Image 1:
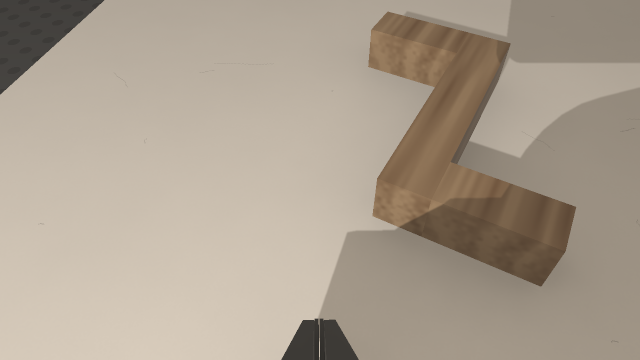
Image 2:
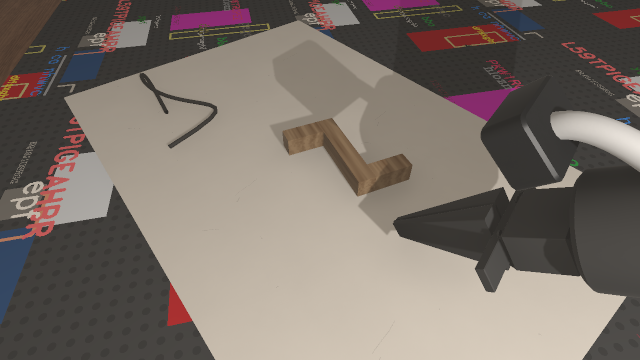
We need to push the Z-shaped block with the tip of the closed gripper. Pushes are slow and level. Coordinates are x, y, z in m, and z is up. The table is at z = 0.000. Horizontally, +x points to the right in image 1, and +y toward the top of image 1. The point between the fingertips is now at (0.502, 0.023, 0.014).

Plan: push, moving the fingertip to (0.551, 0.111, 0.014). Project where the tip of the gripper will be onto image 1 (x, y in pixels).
(447, 115)

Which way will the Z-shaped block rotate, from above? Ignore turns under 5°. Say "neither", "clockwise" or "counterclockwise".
neither
